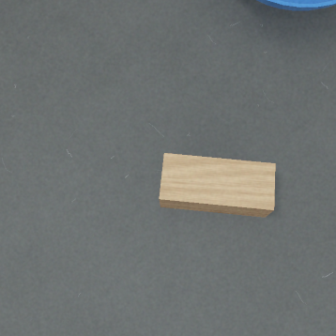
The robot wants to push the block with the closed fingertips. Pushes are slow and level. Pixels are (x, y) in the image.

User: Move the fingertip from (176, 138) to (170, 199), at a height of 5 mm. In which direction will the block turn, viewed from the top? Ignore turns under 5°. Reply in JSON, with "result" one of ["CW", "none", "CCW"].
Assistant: {"result": "CCW"}
